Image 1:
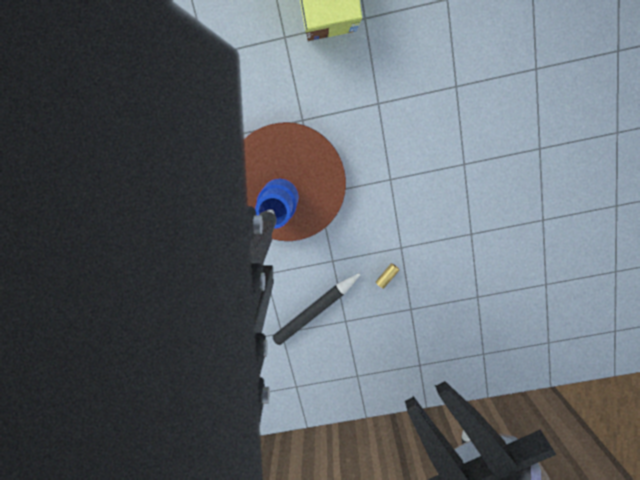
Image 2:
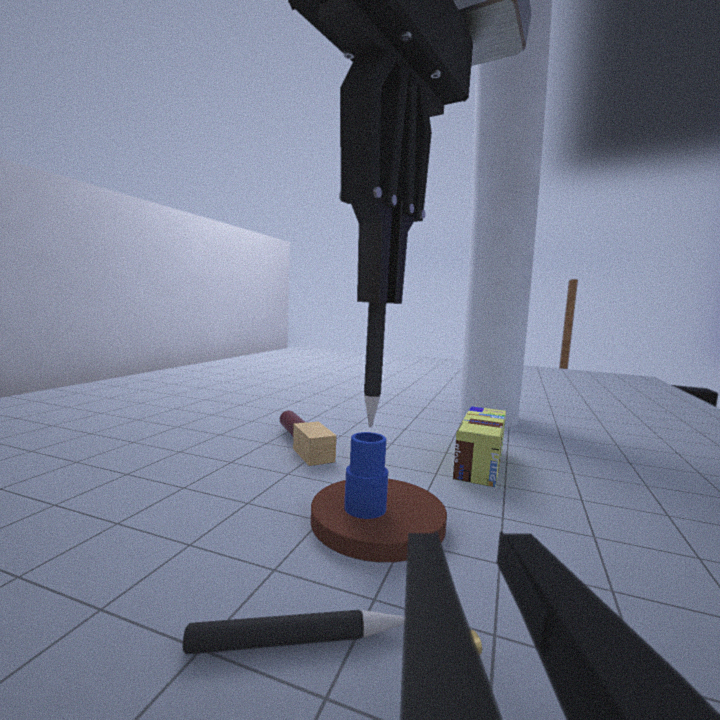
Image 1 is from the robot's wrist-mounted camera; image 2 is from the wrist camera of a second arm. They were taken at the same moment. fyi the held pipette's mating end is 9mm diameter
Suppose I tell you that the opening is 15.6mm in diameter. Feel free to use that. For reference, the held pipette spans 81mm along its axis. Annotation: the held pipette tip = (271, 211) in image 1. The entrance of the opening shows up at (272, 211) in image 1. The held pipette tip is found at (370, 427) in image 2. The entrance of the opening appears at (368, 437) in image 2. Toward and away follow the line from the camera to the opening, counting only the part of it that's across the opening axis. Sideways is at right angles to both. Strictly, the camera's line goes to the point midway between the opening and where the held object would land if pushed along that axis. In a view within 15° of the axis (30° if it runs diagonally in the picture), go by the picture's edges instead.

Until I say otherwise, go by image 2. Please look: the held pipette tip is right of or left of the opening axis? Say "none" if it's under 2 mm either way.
none
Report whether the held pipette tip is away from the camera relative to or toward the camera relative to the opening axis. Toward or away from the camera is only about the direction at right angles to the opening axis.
Away
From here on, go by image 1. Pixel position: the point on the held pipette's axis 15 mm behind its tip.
(267, 218)
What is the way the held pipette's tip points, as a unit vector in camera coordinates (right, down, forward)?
[0.00, -0.30, 0.95]
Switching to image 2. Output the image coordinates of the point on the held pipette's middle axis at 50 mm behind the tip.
(375, 336)
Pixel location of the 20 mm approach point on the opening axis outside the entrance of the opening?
(370, 401)
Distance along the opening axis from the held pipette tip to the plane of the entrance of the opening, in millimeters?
5.4 mm
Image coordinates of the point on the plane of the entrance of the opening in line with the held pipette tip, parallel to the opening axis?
(370, 436)
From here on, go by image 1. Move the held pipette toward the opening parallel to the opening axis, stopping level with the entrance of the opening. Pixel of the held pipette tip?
(272, 209)
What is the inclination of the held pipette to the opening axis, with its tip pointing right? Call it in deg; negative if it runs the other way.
0
